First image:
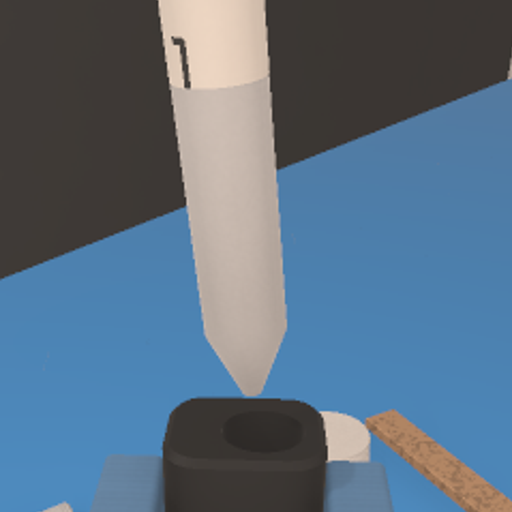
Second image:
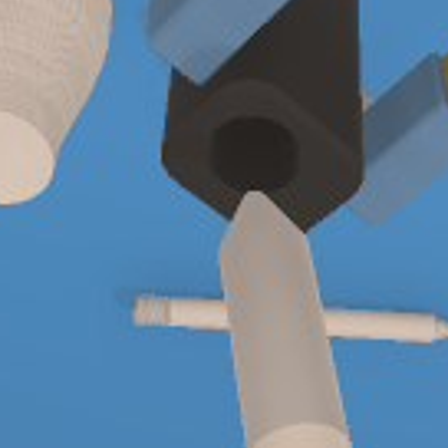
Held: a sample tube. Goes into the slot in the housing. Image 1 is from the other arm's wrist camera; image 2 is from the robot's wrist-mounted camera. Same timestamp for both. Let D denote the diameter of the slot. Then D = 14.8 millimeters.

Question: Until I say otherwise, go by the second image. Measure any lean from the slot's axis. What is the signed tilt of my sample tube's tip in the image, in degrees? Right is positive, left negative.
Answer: -9°

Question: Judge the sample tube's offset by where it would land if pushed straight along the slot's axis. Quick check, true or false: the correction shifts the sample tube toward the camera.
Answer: True

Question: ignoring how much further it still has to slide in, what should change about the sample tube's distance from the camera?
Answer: make it closer
